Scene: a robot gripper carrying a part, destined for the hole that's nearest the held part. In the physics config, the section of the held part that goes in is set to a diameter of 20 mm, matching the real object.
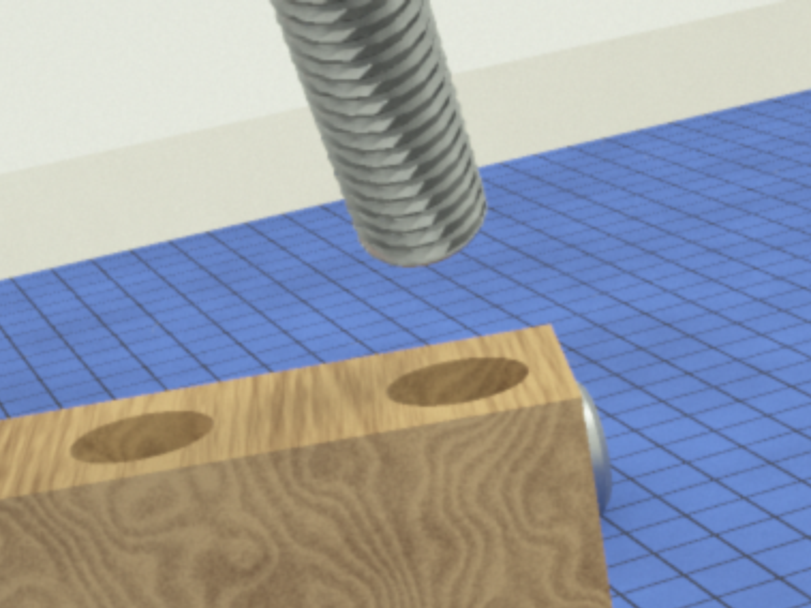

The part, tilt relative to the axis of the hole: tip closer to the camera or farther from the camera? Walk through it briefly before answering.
If it were straight, the part would be seen about 77° from end-on
It's seen about 45° from end-on
Its top leans 77 - 45 = 32° closer to the camera, so its tip points farther from the camera
Answer: Farther

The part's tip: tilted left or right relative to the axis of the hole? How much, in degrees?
Right, 6°

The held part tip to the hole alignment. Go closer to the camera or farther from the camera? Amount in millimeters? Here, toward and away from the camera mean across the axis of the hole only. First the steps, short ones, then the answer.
Tip at (422, 219), hole at (457, 381)
Gap along the axis ≈ 23.3 mm
Pushed straight in, it lands at (448, 371)
Its miss has a component of 10.9 px farther from the camera
Scale that way ≈ 2.03 px/mm
Offset = 10.9 / 2.03 = 5.4 mm
Answer: Closer, 5.4 mm

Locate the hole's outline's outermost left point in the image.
(386, 392)

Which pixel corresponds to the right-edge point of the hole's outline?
(528, 369)

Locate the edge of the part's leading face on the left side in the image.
(362, 234)

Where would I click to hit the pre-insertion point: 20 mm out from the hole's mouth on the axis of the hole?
(435, 248)

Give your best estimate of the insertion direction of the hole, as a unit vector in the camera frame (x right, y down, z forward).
[0.14, 0.90, 0.42]

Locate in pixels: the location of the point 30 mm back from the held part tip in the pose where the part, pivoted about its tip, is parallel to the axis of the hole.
(387, 8)
